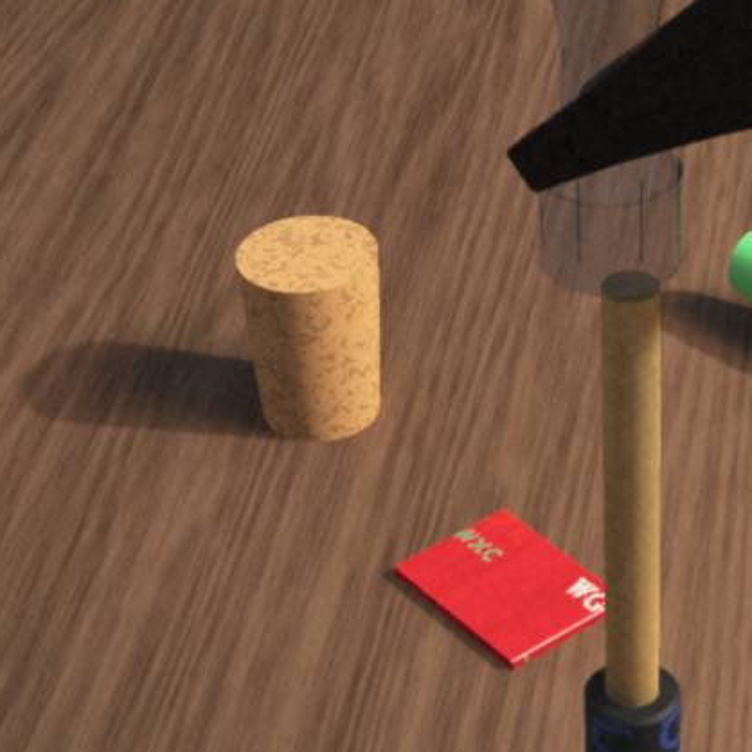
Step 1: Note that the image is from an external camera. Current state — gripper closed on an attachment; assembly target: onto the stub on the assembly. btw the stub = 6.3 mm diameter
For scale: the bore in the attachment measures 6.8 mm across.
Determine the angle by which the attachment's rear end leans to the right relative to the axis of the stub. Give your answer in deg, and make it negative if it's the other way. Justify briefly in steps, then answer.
Bottom at (610, 259)
20 mm back along its center line: (608, 91)
If it were straight, that would be at (608, 91)
The difference has a component of 0.0 px to the left
At about 10.01 px/mm, that's 0.0 / 10.01 = 0.0 mm
Its rear end leans asin(0.0 / 20) = 0° that way
So: 0
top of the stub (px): (630, 286)
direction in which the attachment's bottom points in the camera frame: [0.06, 0.80, 0.60]
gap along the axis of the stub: 3.3 mm
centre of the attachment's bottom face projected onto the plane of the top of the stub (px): (610, 285)
